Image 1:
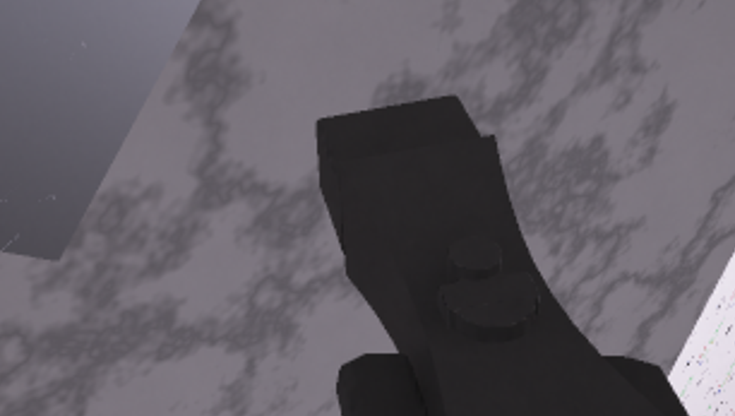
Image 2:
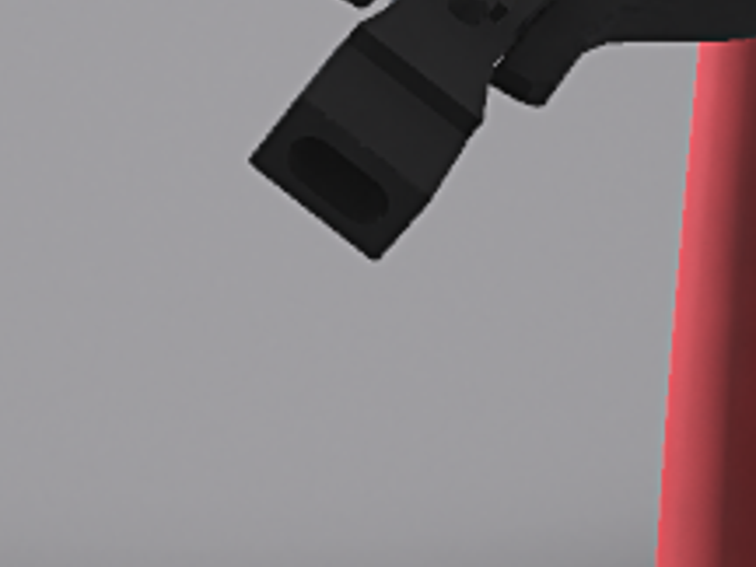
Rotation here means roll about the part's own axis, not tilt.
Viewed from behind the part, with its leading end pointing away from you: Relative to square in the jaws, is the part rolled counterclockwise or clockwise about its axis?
counterclockwise
